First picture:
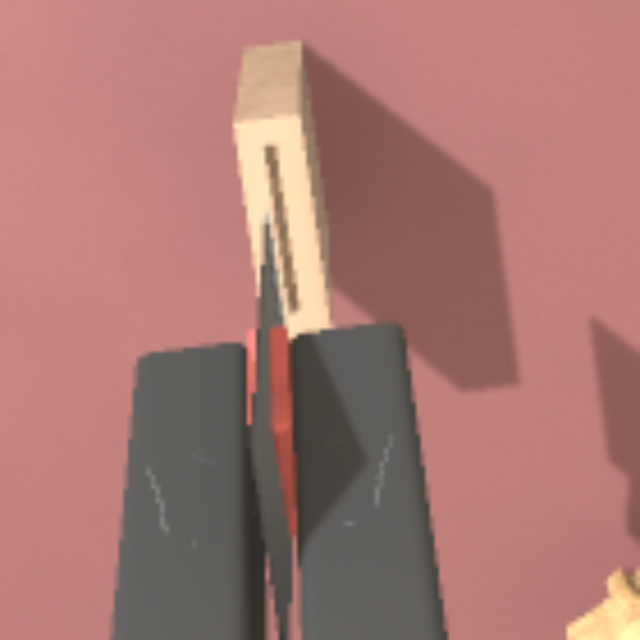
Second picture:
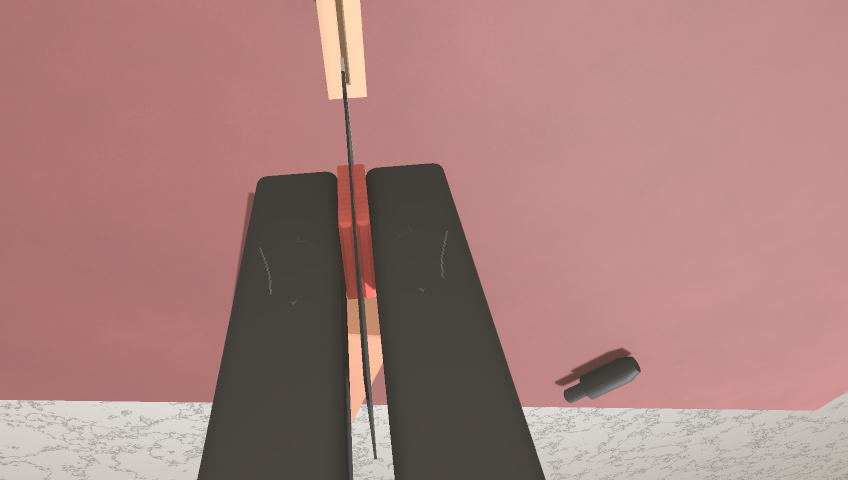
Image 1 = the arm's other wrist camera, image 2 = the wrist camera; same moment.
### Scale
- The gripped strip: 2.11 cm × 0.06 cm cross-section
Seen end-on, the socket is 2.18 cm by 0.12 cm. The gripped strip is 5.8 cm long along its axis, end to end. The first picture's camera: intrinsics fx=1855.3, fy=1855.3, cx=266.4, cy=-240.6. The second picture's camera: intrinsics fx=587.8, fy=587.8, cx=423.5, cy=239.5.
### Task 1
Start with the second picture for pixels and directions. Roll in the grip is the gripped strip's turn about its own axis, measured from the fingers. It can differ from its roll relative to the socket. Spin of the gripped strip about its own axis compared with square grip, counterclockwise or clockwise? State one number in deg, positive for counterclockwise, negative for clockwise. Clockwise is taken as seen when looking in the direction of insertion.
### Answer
0

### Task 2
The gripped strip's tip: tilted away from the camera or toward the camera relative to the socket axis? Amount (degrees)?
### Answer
0°

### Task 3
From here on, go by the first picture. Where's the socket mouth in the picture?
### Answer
[283, 230]

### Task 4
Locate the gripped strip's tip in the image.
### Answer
[280, 301]

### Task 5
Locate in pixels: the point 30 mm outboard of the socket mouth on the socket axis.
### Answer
[279, 319]

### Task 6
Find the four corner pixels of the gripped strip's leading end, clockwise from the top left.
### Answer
[264, 215], [269, 214], [295, 388], [290, 388]

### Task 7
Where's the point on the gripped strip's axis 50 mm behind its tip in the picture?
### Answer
[271, 514]

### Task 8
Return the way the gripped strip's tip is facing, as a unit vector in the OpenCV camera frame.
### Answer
[0.02, -0.08, 1.00]

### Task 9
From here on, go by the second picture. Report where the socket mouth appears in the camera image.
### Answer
[341, 38]

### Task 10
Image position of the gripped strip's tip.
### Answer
[347, 110]

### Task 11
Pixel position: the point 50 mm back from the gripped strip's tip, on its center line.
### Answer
[366, 357]

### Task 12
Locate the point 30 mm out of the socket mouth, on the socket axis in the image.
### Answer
[348, 129]

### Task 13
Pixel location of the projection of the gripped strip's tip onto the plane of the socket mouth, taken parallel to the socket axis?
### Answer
[341, 38]

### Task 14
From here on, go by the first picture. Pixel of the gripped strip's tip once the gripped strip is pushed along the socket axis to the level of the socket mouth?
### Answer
[283, 230]
